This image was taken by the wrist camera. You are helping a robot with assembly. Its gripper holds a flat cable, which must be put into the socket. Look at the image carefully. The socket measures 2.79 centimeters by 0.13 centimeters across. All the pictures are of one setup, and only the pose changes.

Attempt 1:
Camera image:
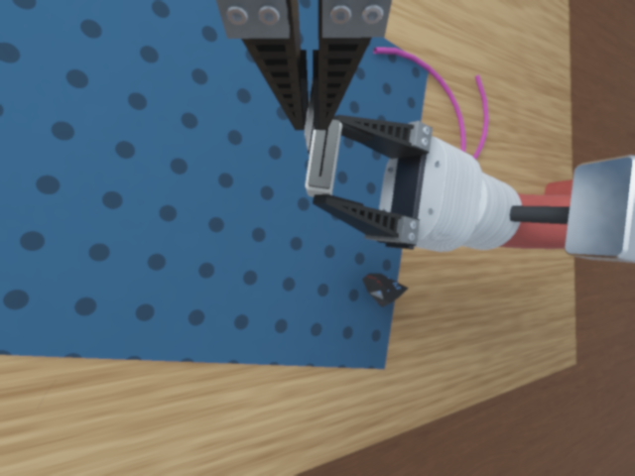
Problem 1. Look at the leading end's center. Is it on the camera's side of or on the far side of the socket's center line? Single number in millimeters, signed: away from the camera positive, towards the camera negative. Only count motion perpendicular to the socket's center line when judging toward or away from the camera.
+4.5
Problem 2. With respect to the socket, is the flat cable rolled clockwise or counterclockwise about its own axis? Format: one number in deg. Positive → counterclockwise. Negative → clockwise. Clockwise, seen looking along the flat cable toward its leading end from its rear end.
0
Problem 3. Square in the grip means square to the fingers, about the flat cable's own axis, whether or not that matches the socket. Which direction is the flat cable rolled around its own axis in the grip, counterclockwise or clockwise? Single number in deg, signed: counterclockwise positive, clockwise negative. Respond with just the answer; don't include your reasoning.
-8
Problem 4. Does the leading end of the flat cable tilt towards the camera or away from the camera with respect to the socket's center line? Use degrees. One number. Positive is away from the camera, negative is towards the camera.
0
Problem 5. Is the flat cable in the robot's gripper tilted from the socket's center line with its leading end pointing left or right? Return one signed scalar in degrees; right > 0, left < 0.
+1

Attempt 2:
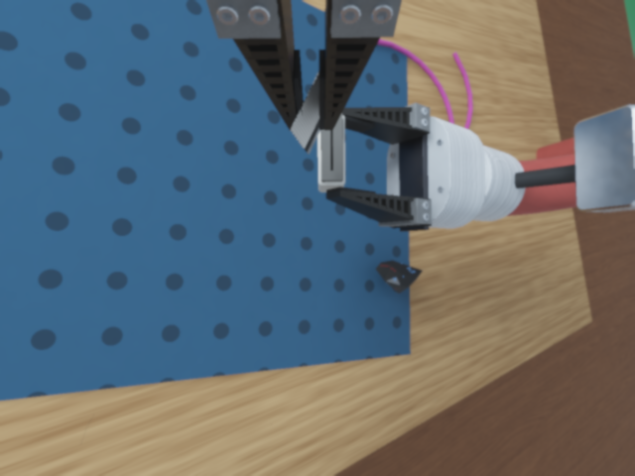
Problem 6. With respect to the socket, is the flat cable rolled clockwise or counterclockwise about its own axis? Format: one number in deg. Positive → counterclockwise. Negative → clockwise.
-27
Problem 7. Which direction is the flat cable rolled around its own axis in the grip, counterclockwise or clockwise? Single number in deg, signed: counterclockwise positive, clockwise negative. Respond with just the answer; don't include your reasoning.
-27
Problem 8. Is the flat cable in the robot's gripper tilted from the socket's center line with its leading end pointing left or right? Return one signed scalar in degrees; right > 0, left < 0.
+9

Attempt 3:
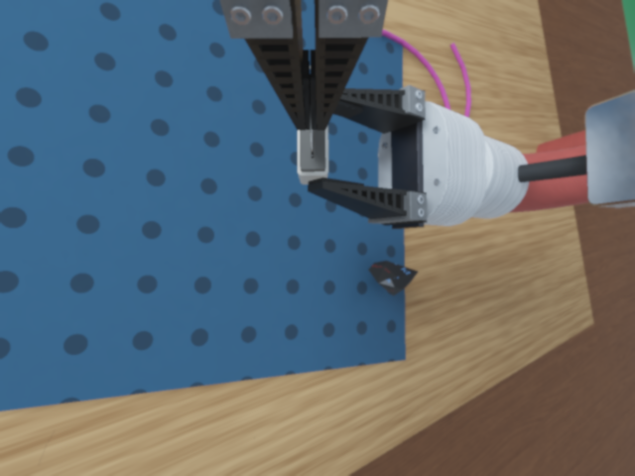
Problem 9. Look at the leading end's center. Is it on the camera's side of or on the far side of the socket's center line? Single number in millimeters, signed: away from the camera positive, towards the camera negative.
-0.2
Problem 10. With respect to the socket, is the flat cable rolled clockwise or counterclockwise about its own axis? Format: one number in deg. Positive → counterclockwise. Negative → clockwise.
0
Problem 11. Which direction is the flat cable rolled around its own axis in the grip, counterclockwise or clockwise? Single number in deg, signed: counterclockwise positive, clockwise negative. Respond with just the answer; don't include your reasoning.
0
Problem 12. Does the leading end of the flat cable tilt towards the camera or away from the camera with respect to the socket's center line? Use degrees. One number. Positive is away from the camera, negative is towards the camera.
0
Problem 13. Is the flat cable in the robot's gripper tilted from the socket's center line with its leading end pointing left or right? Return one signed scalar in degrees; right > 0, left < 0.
0

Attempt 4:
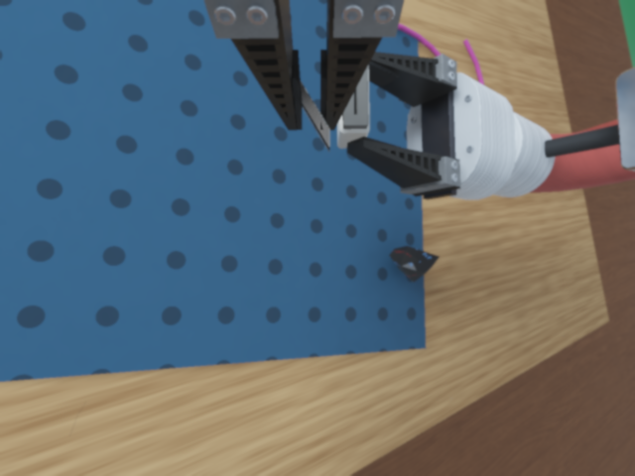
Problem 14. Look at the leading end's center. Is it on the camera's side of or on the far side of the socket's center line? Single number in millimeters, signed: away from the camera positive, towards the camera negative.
-25.7
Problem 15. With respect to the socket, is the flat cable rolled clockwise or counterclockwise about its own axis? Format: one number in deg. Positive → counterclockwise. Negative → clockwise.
+30
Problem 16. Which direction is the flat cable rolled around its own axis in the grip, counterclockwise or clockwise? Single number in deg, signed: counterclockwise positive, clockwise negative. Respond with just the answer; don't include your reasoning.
+30
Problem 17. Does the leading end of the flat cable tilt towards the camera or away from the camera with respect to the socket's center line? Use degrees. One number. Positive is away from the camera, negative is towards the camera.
+3
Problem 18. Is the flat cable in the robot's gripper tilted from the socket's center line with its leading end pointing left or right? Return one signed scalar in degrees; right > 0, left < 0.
+1

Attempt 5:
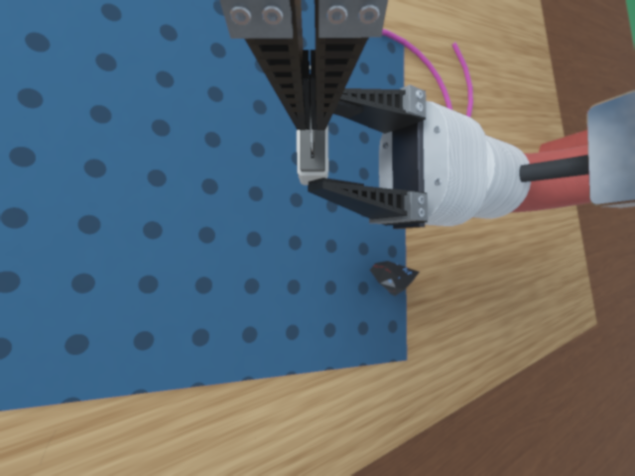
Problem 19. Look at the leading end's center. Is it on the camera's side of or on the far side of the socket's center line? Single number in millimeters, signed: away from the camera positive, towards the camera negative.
0.0
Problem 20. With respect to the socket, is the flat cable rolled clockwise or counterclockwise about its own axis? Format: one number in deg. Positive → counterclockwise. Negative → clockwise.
0
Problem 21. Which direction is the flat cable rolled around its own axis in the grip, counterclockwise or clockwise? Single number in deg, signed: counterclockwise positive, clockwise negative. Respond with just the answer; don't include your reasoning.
0
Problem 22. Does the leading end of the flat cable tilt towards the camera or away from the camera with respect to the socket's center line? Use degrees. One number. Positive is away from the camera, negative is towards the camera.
0
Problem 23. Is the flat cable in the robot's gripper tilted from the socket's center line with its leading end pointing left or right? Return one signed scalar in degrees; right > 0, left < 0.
0

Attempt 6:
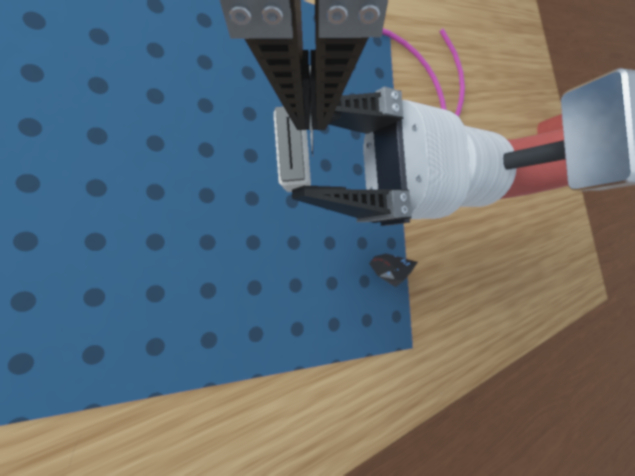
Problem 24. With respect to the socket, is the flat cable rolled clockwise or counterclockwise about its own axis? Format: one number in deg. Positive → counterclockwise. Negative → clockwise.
-4
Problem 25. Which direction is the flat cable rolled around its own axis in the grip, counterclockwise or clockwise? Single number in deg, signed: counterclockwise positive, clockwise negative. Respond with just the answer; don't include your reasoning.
0
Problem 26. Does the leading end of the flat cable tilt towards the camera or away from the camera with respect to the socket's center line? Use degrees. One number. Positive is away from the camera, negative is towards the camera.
-1
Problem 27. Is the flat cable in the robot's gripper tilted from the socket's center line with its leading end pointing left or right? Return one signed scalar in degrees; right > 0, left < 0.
-2

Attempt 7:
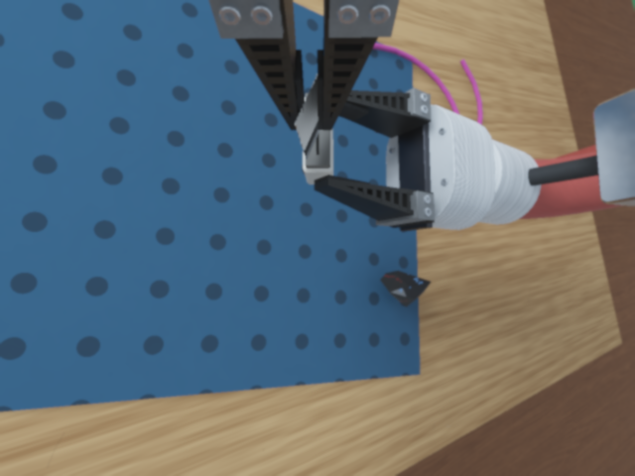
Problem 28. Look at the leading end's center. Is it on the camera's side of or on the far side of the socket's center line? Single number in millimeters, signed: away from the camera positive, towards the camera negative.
-6.2
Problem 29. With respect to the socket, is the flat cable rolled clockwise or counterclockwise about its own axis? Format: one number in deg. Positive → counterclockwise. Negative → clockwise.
-23
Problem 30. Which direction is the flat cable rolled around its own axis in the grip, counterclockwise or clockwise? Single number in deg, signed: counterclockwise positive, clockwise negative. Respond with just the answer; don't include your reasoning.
-23
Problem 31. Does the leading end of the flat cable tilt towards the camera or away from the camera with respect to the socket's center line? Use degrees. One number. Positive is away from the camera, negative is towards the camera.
-5
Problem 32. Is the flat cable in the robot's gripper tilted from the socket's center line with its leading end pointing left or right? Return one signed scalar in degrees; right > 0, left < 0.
+2

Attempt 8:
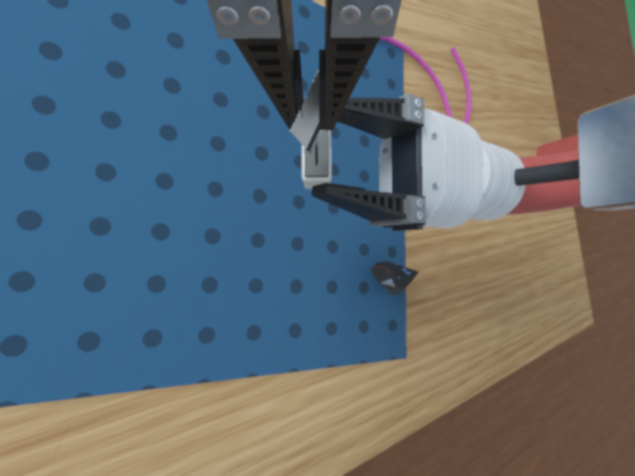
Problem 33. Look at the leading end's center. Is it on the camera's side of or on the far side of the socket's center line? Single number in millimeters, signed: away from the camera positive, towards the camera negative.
+0.8
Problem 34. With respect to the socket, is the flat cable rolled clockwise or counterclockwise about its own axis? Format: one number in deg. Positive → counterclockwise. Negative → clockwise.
-26
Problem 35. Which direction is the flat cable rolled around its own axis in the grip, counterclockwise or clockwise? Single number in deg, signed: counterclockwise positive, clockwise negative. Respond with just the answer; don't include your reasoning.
-26
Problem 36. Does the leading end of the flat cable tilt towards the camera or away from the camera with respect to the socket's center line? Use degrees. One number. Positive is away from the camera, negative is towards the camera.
0
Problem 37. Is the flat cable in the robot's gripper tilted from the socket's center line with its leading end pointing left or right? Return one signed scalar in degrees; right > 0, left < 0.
+12
